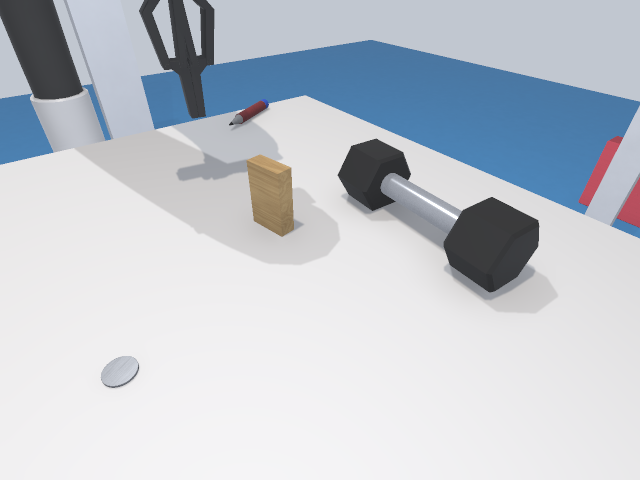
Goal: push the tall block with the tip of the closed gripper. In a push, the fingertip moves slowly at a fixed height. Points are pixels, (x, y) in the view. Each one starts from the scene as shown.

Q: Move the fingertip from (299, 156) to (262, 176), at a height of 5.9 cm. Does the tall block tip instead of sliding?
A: Yes

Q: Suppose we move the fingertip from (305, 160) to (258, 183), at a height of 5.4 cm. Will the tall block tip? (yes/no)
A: yes
